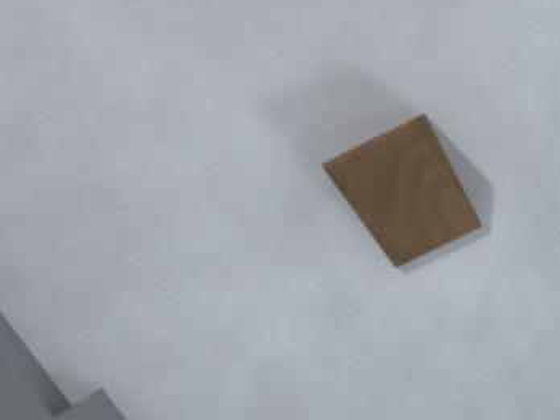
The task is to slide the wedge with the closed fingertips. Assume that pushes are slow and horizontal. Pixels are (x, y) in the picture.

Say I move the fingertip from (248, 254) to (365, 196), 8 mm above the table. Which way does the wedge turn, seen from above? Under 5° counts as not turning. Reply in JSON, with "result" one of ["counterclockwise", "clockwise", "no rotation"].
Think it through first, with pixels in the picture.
In the picture, it goes mostly right.
The center of mass is at (399, 180).
The push's line passes through the center of mass.
Pushing right, through the center of mass, slides it with almost no turn.
Answer: {"result": "no rotation"}
